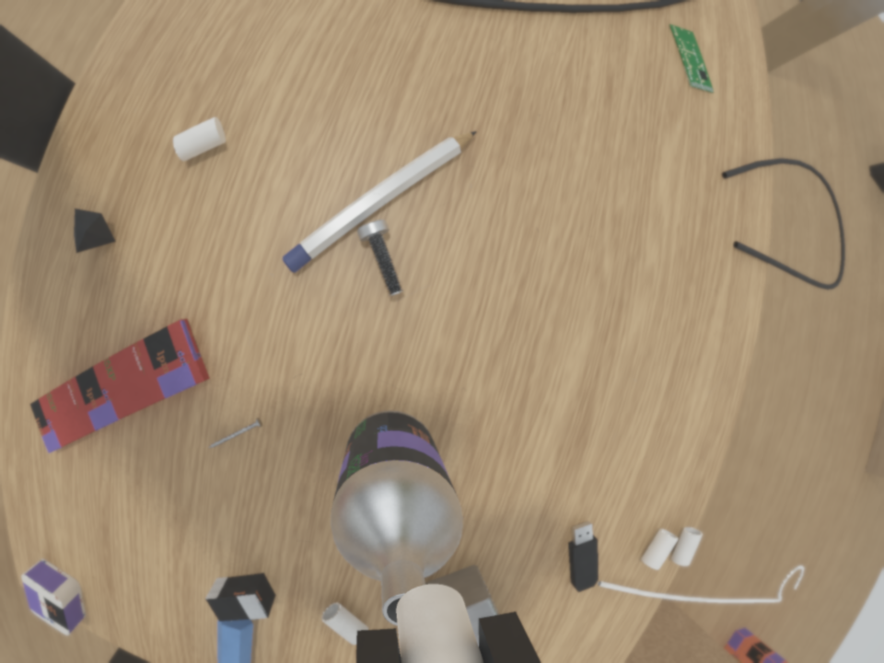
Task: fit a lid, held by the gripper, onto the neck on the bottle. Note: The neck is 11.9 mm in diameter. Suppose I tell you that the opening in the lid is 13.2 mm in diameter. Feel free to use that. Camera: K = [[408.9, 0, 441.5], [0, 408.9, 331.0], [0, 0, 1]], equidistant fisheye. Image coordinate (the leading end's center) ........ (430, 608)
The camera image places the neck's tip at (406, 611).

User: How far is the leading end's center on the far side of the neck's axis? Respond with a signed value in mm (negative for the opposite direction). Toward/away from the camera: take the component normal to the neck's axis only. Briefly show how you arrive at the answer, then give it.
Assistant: Leading end at (430, 608), neck at (406, 611)
Gap along the axis ≈ 5.7 mm
Pushed straight on, it lands at (427, 593)
Its miss has a component of 14.6 px to the near side
Scale that way ≈ 2.89 px/mm
Offset = 14.6 / 2.89 = 5.1 mm
So: -5.1
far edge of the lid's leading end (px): (433, 630)
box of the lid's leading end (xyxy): [396, 583, 463, 630]
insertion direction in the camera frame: [-0.15, -0.04, 0.99]
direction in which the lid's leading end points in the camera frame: [-0.15, -0.04, 0.99]
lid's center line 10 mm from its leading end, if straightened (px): (436, 636)
